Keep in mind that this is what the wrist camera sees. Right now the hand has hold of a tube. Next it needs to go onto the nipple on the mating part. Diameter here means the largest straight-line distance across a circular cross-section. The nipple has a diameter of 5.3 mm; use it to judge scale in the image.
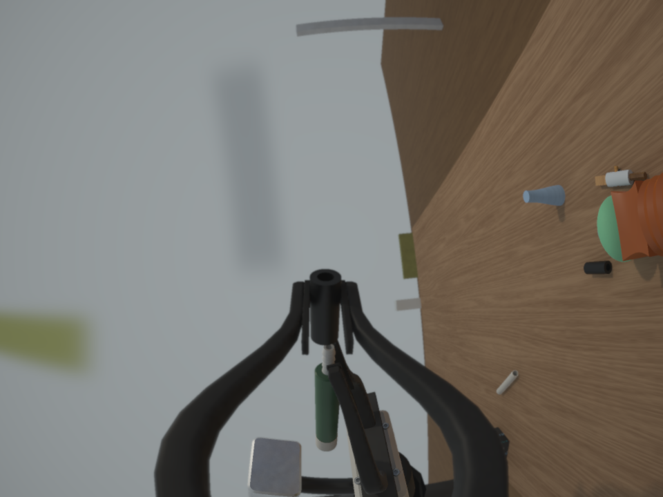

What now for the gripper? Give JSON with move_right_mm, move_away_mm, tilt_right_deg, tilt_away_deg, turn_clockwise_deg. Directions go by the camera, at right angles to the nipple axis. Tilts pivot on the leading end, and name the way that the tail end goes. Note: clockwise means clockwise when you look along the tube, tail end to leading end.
{"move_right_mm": 1.7, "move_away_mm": -0.2, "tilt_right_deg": 0, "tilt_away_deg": 0, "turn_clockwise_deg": 0}
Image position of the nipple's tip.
[328, 347]
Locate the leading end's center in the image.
[324, 336]
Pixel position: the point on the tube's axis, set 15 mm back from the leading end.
[325, 304]
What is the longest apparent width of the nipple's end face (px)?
11
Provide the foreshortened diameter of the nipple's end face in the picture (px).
7
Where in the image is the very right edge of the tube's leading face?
[338, 336]
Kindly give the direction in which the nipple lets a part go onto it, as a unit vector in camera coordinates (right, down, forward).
[-0.03, 0.90, 0.44]
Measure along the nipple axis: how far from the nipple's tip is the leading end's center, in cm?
0.5 cm
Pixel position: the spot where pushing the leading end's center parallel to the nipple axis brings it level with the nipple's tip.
[324, 346]
